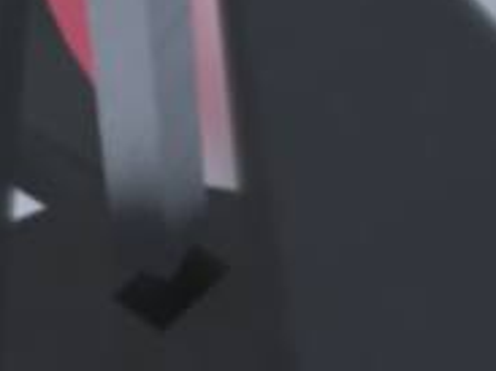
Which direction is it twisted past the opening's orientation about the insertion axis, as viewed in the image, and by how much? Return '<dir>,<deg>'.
counterclockwise,19

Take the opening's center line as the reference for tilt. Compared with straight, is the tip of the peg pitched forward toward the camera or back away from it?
The tip is pitched back away from the camera.

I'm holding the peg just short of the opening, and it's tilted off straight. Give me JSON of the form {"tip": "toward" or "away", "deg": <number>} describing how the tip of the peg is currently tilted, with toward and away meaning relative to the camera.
{"tip": "away", "deg": 2}

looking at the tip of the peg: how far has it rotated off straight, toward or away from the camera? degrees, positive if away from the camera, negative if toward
+2°

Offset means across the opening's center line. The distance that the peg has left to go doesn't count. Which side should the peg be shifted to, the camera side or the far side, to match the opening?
The camera side, 2.0 mm.

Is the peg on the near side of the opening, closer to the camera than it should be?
No

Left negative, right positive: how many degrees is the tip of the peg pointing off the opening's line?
-4°
